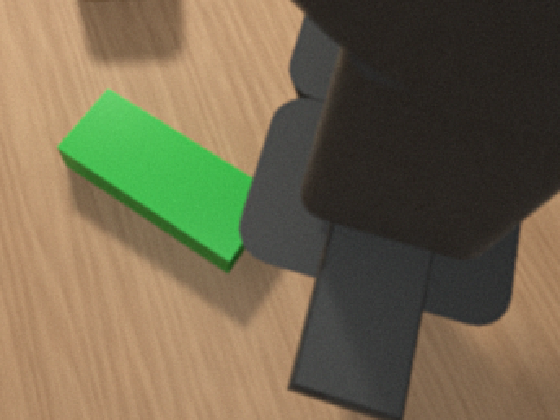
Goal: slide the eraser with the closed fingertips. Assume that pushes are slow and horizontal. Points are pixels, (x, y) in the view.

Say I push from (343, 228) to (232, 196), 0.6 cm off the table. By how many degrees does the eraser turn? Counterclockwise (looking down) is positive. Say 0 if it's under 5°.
0
